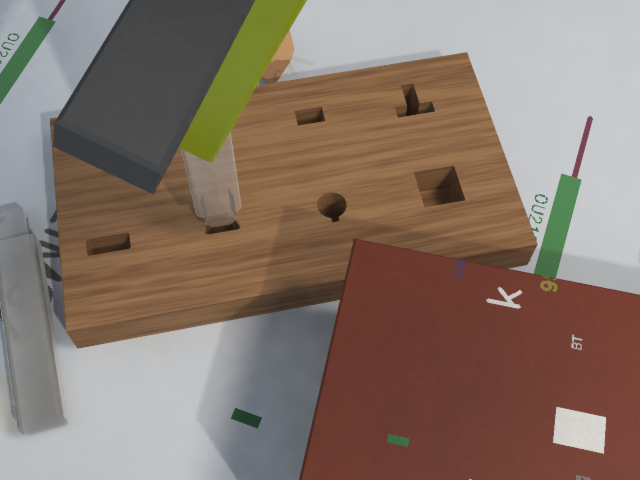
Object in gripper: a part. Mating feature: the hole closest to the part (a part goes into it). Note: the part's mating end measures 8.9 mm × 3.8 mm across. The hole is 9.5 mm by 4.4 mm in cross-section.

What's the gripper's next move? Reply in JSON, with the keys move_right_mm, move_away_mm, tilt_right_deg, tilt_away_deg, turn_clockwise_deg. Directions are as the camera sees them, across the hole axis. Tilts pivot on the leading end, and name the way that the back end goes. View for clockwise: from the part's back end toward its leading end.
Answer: {"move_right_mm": 0.0, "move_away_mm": 0.1, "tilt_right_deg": 0, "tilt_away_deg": 0, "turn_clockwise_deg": 0}

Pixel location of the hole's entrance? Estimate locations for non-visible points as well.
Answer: (221, 224)

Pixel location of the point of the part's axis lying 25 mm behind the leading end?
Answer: (212, 173)

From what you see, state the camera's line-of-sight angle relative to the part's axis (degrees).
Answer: 30°

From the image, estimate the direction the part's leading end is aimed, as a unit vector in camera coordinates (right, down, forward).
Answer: [-0.01, 0.46, 0.89]

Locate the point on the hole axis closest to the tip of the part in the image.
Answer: (221, 222)

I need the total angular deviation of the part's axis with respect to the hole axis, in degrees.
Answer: 0°
